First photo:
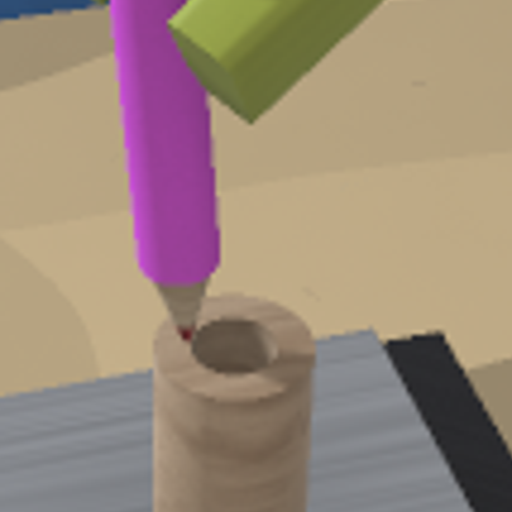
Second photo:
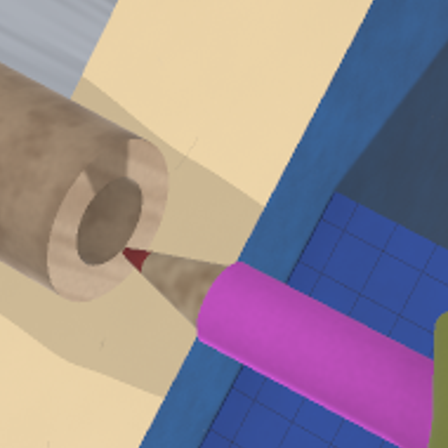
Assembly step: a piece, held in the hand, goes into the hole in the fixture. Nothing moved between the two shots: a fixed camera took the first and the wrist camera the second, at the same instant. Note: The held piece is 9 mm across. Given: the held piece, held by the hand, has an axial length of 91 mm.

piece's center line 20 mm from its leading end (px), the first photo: (174, 201)
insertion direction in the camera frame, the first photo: [0.04, 0.79, 0.62]
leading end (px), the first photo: (187, 339)
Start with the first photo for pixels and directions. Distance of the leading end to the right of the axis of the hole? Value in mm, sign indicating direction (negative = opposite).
-5.2
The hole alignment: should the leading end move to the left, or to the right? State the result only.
right
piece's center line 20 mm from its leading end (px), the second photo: (288, 336)
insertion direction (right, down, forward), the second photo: [-0.82, -0.47, 0.33]
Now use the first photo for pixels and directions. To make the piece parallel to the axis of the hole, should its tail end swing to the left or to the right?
right
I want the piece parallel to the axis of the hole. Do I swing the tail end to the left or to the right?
right
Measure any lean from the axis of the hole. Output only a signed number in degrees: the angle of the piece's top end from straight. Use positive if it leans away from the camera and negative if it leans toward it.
-3
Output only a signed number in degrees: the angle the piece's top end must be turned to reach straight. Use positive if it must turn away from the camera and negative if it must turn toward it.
3
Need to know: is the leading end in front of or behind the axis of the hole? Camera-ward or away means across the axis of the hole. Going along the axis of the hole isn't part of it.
behind
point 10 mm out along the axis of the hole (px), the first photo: (236, 276)
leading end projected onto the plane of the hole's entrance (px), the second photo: (124, 250)
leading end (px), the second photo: (125, 251)
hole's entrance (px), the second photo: (109, 221)
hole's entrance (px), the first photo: (234, 346)
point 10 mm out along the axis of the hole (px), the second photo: (187, 264)
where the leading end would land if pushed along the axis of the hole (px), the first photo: (187, 340)
